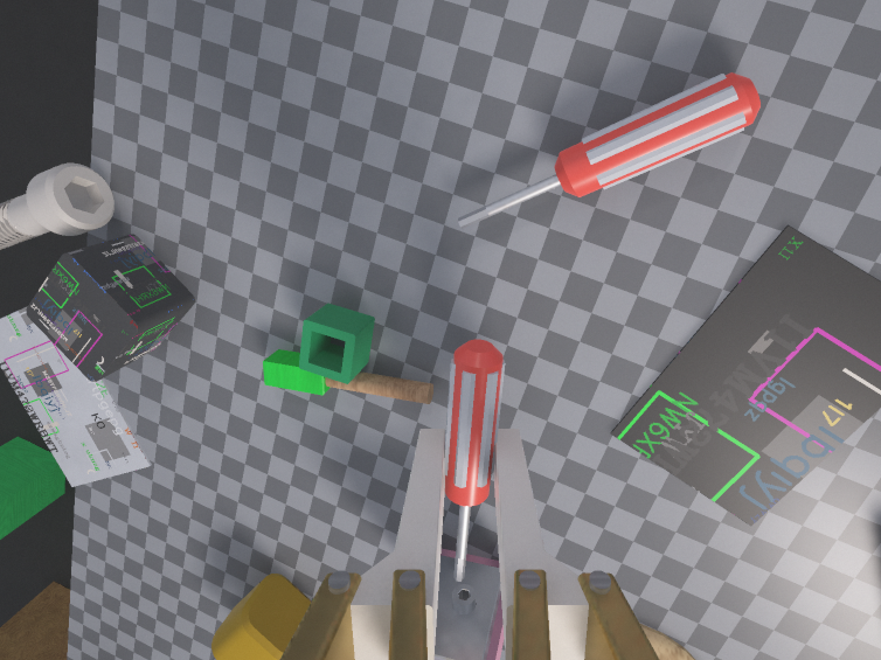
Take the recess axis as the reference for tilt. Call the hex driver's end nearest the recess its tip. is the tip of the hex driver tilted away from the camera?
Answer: yes
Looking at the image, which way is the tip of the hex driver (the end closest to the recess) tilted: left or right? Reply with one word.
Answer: left
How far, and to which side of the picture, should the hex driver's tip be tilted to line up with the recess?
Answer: 3.7° to the right
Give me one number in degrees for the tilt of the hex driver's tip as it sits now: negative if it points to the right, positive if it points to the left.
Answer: +3.7°
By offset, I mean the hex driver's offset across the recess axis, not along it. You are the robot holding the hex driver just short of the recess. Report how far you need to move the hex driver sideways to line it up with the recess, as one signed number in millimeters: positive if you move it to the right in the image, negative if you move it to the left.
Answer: +1.8 mm
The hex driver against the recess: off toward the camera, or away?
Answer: away
